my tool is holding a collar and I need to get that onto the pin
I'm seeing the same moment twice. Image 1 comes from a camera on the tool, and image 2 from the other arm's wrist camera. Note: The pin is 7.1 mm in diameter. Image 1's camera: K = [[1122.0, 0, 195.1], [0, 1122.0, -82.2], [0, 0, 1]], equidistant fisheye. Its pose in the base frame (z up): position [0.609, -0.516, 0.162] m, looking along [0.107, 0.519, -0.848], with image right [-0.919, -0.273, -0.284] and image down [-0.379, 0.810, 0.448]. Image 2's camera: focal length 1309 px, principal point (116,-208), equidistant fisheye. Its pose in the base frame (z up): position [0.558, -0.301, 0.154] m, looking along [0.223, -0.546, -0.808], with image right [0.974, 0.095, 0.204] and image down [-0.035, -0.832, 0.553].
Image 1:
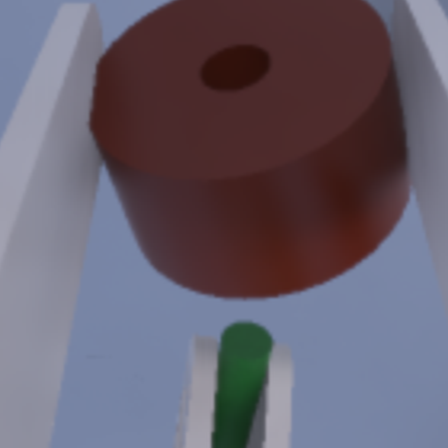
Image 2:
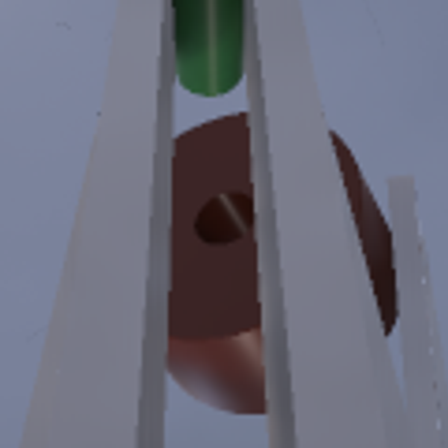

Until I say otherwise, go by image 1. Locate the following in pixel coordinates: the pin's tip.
(247,340)
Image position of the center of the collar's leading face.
(270,189)
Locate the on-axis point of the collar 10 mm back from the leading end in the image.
(252,129)
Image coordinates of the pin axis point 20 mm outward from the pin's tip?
(271,232)
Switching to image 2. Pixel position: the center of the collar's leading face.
(225,218)
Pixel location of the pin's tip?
(210,69)
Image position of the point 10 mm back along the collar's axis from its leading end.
(253,262)
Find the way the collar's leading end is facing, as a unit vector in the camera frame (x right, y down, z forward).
[-0.41, -0.77, -0.49]
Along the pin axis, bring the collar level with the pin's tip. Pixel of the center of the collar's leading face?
(224,76)
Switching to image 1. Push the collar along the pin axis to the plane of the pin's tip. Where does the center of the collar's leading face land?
(236,344)
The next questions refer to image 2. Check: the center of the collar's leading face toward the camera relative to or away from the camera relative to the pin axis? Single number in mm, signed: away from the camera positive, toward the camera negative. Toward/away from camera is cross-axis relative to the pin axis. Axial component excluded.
-1.0
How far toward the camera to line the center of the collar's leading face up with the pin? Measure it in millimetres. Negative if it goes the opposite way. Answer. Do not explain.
-1.0
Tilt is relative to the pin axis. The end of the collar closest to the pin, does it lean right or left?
It leans left.
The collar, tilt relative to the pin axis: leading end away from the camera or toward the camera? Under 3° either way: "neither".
away
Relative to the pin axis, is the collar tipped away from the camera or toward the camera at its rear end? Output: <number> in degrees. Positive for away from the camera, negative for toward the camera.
-6
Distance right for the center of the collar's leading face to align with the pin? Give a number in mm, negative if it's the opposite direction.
-1.5
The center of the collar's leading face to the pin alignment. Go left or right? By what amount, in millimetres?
left, 1.5 mm
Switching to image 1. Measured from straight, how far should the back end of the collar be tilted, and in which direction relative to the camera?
9°, away from the camera
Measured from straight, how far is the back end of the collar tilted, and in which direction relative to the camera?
9°, toward the camera
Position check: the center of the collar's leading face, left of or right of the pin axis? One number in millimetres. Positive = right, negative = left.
-1.3
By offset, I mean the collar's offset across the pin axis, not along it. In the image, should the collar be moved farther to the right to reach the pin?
Yes
